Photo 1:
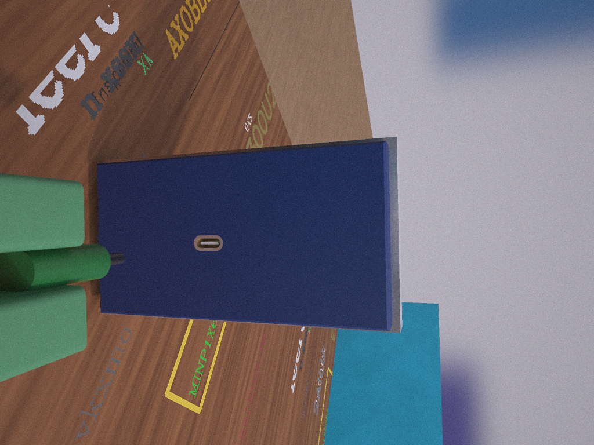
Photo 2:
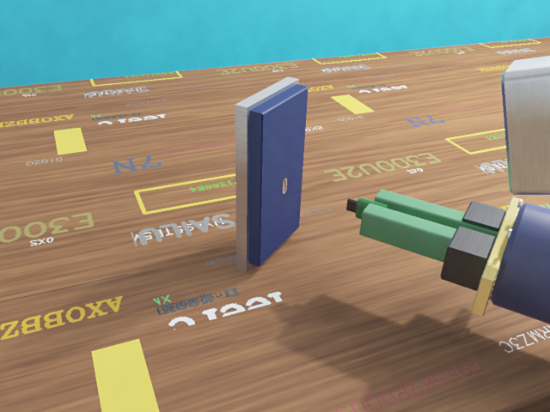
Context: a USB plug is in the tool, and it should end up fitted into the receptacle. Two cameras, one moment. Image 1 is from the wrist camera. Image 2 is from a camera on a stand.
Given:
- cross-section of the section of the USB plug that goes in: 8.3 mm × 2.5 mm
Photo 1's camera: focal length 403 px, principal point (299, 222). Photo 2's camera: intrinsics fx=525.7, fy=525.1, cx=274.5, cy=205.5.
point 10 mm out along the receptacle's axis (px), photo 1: (191, 245)
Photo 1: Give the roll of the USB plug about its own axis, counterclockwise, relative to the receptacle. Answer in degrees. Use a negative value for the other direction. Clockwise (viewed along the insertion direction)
0
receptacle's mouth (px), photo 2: (284, 186)
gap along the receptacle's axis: 43.3 mm
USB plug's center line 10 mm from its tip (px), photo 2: (362, 208)
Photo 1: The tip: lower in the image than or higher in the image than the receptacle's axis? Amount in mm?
0.8 mm lower
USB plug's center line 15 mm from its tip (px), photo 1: (53, 265)
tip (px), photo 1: (111, 257)
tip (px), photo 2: (347, 204)
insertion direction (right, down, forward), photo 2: [-0.86, -0.28, 0.41]
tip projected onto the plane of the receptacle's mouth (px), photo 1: (208, 245)
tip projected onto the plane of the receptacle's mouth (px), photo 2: (285, 185)
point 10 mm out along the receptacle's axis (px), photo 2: (298, 190)
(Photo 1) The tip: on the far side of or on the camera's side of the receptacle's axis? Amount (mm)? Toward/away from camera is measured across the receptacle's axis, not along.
0.1 mm to the camera's side
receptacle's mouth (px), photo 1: (208, 243)
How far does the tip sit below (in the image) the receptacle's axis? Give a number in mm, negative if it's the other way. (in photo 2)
-0.6
